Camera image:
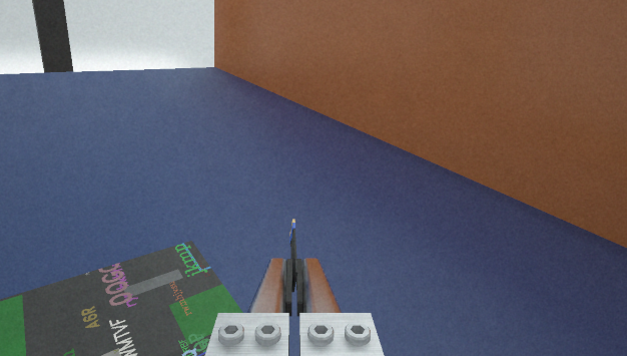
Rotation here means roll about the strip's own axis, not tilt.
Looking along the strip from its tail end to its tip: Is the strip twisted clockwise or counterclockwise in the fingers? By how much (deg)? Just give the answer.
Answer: Clockwise, 10 deg
